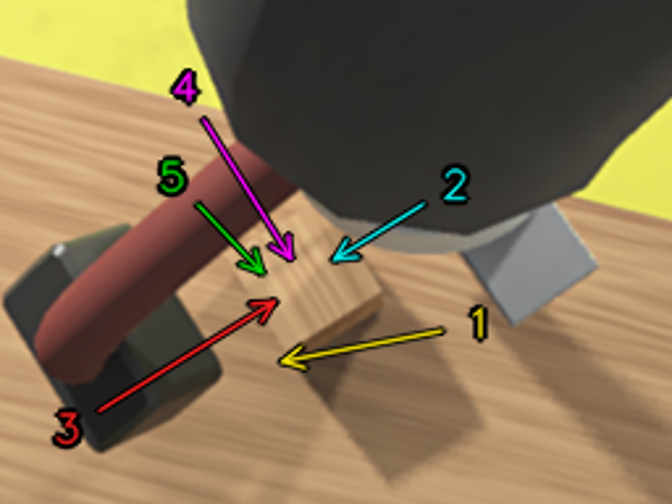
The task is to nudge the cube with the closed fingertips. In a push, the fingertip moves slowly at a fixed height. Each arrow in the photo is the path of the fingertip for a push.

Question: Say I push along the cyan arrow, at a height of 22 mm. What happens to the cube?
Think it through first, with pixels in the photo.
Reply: The push goes from (423, 204) to (334, 259).
In the photo, it goes mostly left.
The center of mass is at (306, 282). Projected to the push's height, it's at (305, 277).
The push's line passes through the center of mass.
Pushing left, through the center of mass, slides it with almost no turn.
Answer: It slides along with almost no turn.
